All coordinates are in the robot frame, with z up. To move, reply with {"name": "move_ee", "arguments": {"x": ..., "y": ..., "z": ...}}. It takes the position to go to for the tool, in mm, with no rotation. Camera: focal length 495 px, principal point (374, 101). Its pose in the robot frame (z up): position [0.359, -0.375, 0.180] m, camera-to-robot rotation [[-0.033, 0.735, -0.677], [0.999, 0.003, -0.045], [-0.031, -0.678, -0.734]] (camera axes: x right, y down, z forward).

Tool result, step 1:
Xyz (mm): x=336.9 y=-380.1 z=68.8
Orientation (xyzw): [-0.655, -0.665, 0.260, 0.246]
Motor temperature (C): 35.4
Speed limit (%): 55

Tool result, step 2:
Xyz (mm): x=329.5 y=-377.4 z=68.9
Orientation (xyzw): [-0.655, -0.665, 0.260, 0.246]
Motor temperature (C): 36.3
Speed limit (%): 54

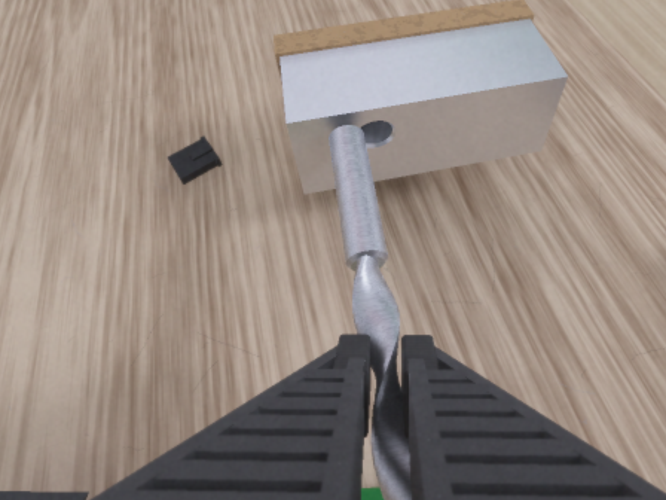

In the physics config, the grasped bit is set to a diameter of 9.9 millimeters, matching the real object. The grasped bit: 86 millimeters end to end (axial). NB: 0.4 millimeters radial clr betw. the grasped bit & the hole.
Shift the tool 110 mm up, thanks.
{"name": "move_ee", "arguments": {"x": 329.5, "y": -377.4, "z": 178.9}}
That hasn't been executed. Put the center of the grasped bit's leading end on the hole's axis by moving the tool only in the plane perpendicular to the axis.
{"name": "move_ee", "arguments": {"x": 327.5, "y": -368.9, "z": 63.1}}
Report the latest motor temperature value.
36.3 C
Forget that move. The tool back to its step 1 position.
{"name": "move_ee", "arguments": {"x": 336.9, "y": -380.1, "z": 68.8}}
